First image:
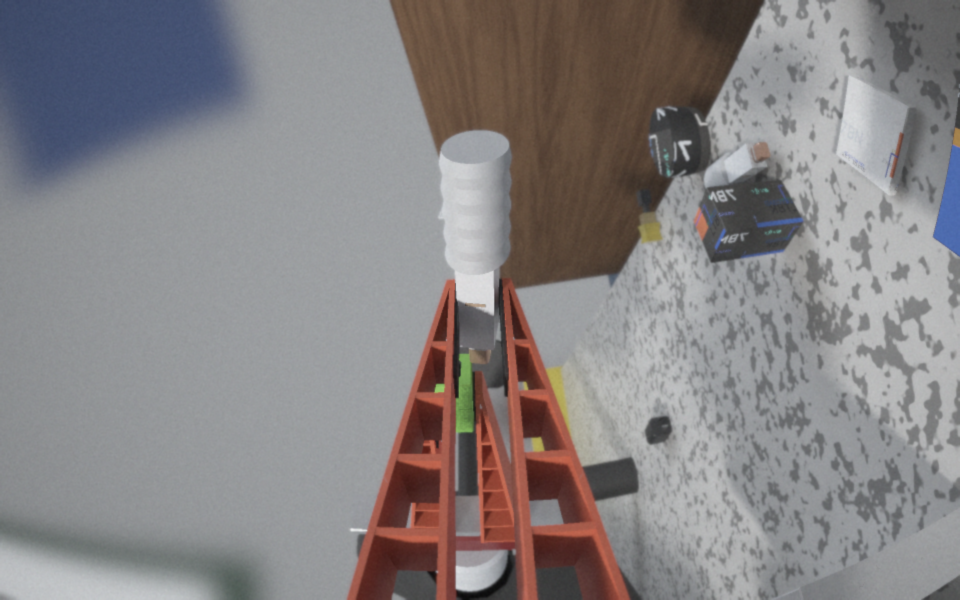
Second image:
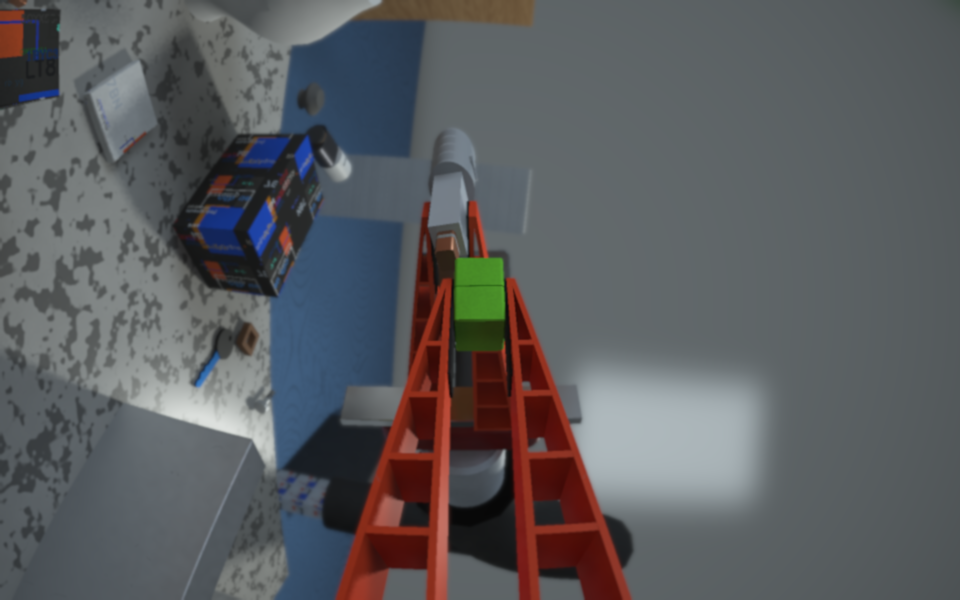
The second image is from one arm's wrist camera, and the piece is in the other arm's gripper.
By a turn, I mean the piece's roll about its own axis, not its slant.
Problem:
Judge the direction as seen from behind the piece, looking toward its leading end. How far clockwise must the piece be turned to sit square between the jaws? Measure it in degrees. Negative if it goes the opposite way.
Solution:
-9.3
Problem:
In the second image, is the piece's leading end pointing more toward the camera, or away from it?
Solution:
Toward
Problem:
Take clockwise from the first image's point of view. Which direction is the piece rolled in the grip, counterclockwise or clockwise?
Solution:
Clockwise
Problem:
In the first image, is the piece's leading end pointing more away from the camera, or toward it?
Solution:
Away
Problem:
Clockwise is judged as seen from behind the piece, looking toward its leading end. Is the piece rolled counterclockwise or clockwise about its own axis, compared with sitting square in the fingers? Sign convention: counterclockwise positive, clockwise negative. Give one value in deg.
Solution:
-9.3
